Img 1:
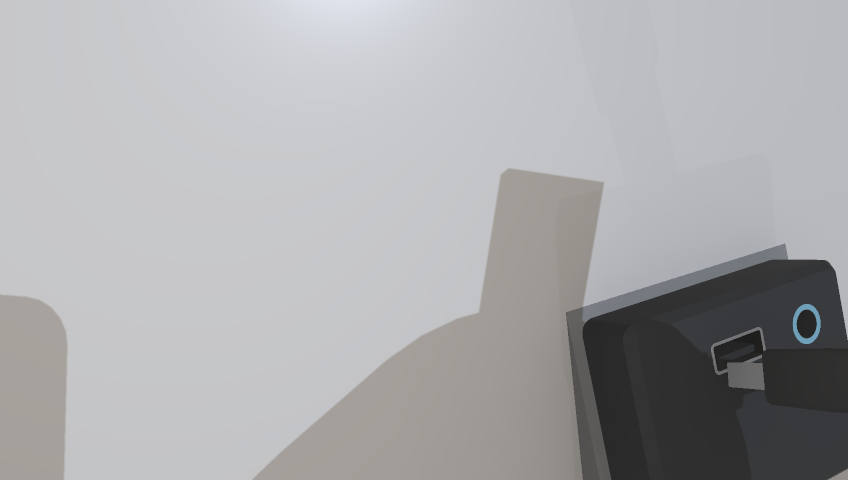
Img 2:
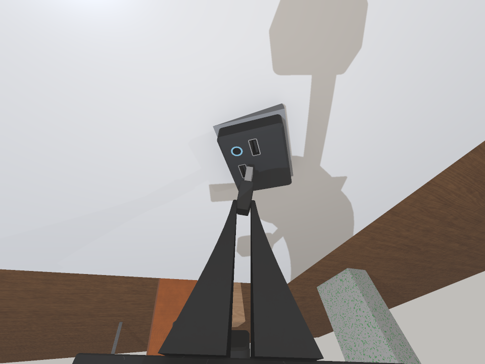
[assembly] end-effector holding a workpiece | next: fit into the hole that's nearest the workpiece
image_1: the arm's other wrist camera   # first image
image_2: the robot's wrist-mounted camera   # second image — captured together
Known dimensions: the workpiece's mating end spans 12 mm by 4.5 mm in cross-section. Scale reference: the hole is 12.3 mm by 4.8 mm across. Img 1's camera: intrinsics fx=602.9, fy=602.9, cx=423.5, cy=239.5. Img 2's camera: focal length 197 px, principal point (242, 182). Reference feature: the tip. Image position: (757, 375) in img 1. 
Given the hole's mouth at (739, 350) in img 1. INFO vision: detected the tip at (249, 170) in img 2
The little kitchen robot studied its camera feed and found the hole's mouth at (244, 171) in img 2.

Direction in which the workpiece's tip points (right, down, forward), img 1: [-0.08, 0.19, 0.98]
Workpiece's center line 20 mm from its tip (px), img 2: (245, 195)
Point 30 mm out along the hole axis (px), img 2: (243, 202)
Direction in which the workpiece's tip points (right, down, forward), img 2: [0.17, -0.87, 0.46]
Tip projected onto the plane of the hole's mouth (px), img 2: (249, 169)
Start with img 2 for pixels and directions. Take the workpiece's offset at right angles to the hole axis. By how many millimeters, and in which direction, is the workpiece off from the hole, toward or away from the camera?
2.4 mm toward the camera
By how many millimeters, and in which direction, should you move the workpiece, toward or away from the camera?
2.4 mm away from the camera
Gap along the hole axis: 0.21 cm
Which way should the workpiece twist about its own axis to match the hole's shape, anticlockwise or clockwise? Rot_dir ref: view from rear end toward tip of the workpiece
Anticlockwise
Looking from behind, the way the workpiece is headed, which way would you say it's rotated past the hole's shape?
Clockwise.
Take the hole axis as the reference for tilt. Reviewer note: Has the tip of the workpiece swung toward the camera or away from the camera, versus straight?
The tip has swung 17° toward the camera.
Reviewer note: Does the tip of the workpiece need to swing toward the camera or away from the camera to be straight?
The tip needs to swing 17° away from the camera.
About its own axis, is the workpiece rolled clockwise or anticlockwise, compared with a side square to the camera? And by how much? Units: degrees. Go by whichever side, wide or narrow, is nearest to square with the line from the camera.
5° anticlockwise
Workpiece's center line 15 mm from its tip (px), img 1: (815, 377)
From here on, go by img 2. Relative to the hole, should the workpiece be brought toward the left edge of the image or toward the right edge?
It should be brought toward the left edge.
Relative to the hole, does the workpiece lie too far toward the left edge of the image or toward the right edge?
It lies too far toward the right edge.
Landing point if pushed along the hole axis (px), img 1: (748, 373)
